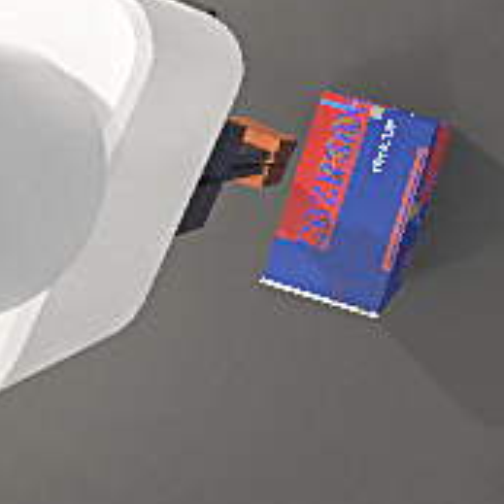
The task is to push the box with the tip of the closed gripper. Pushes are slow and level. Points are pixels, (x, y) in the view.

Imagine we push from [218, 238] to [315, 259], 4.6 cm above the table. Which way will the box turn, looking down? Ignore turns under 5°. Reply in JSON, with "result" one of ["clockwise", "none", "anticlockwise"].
{"result": "anticlockwise"}
